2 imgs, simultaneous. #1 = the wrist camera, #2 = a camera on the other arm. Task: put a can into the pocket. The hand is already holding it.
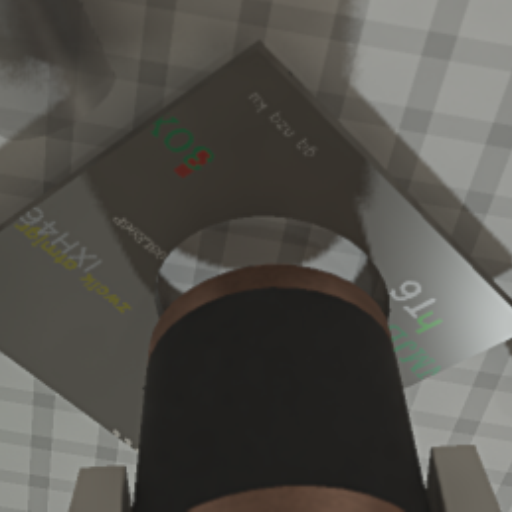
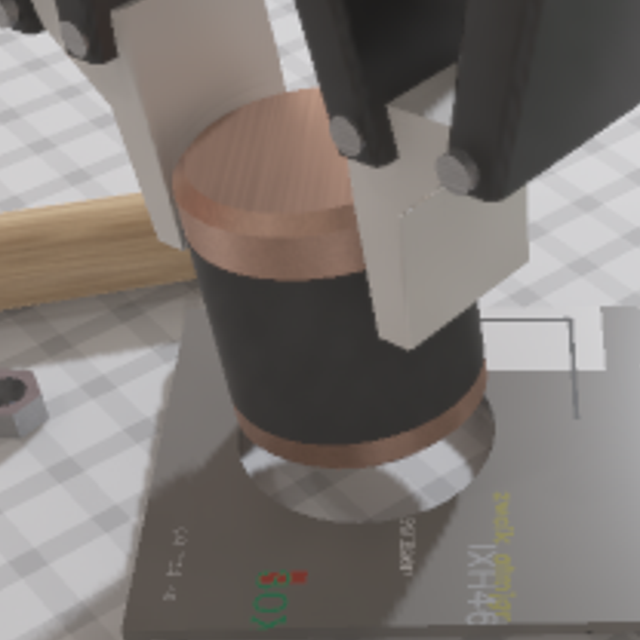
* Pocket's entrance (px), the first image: (271, 306)
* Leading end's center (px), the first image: (270, 341)
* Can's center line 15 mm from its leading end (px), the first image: (276, 439)
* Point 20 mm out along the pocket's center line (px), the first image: (261, 429)
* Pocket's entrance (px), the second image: (367, 430)
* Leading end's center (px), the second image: (363, 396)
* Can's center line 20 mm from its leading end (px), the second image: (339, 277)
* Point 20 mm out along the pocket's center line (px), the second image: (356, 321)
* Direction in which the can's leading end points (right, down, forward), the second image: [0.06, 0.73, 0.68]
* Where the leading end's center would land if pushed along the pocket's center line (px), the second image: (367, 428)
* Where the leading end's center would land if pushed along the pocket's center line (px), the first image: (272, 307)

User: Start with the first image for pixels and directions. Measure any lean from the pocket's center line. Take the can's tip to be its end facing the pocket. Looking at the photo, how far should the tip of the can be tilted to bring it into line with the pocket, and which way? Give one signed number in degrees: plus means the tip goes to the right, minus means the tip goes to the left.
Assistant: 7°

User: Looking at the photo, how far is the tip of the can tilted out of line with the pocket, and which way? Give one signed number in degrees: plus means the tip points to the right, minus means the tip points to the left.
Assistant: -7°
